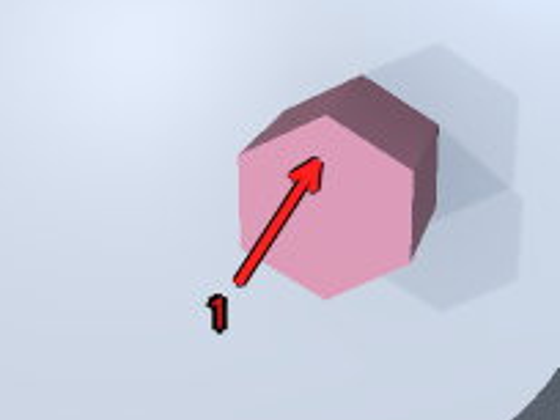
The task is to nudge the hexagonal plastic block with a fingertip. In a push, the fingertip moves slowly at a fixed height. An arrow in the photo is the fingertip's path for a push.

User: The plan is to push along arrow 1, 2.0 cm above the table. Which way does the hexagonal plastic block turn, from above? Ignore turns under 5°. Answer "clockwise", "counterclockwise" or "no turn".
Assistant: clockwise
